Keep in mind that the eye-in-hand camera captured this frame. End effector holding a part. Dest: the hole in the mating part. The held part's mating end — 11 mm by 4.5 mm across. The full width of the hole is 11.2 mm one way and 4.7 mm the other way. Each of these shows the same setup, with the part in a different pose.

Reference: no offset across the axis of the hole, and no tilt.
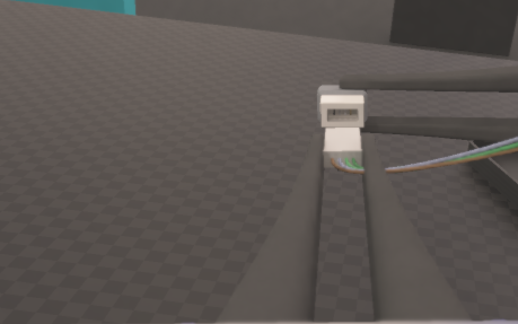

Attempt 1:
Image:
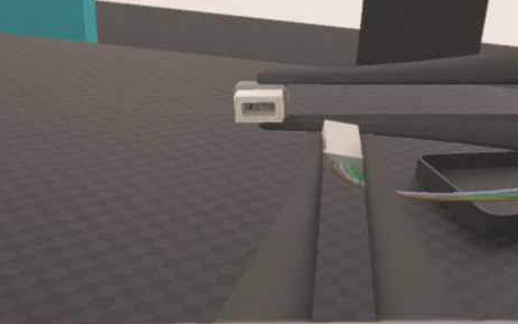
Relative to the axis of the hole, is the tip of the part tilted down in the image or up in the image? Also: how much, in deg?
10.2° up
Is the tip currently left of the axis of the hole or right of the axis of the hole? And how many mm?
26.8 mm right
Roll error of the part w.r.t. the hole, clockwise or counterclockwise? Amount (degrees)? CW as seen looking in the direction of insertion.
11.0° clockwise
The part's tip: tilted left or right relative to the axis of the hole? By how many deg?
0.6° right
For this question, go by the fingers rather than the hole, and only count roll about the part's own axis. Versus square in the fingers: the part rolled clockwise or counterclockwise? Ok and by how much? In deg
11.4° clockwise
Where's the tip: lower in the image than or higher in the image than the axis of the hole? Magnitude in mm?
4.5 mm lower
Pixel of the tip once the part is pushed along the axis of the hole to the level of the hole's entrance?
(338, 121)

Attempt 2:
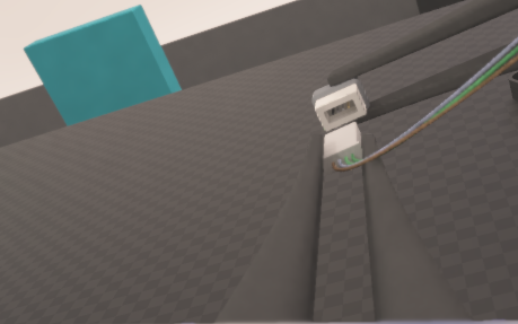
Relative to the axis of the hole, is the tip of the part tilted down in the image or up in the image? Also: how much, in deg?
0.0°
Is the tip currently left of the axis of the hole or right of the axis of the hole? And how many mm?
0.6 mm right
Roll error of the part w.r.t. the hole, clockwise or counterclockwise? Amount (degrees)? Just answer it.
0.7° counterclockwise
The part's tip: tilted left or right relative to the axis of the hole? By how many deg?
0.0°
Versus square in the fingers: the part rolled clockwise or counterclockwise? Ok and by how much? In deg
24.5° counterclockwise
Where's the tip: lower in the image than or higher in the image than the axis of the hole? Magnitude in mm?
3.4 mm lower
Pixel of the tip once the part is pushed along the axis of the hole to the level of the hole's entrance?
(342, 121)

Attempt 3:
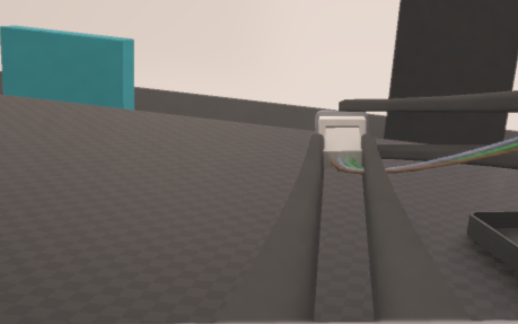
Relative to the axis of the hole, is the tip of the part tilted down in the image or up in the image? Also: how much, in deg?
10.7° up
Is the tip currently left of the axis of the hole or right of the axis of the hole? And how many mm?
0.0 mm
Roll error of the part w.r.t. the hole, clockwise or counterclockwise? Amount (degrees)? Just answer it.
0.5° counterclockwise
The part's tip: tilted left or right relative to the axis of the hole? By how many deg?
0.7° right
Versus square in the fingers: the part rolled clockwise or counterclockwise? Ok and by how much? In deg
0.0°
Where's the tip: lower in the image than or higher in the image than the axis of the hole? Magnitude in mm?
0.1 mm higher
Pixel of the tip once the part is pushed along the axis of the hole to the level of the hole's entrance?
(342, 132)

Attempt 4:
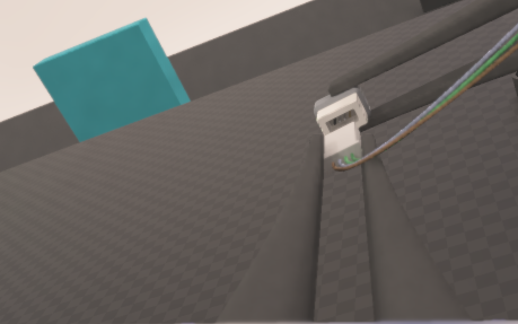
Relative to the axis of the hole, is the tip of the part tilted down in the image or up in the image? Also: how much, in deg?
0.1° down
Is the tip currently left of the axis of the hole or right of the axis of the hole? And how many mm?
0.1 mm left
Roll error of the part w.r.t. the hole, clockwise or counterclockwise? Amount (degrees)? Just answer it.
0.0°
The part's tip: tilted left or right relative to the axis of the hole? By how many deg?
0.3° left
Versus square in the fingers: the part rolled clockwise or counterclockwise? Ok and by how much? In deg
26.6° counterclockwise
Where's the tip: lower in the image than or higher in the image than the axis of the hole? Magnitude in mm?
0.1 mm higher
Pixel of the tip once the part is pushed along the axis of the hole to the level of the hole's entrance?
(342, 121)

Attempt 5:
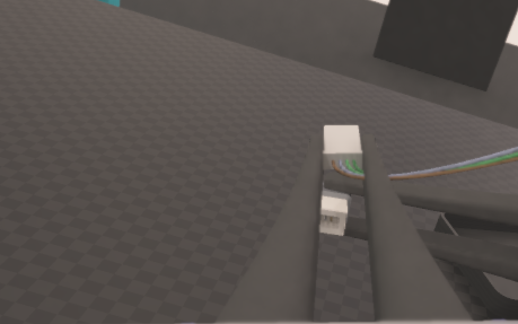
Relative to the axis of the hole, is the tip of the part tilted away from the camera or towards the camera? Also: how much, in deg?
3.2° towards
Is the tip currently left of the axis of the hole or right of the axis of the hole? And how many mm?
5.0 mm right
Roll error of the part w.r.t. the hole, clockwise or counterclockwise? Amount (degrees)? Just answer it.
10.1° counterclockwise
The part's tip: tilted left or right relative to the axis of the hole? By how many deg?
1.5° left
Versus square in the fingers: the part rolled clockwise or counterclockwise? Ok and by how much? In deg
0.0°
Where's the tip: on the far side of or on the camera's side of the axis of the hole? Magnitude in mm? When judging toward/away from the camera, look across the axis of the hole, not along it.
32.4 mm to the camera's side
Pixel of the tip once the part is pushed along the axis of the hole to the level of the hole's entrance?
(341, 130)
